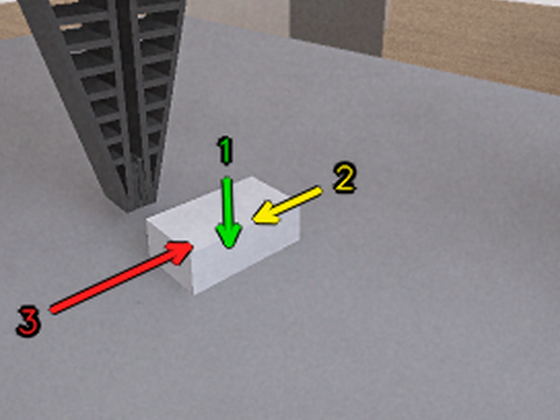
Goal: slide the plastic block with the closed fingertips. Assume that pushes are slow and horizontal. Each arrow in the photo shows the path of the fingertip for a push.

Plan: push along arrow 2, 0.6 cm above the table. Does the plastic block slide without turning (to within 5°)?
Yes.
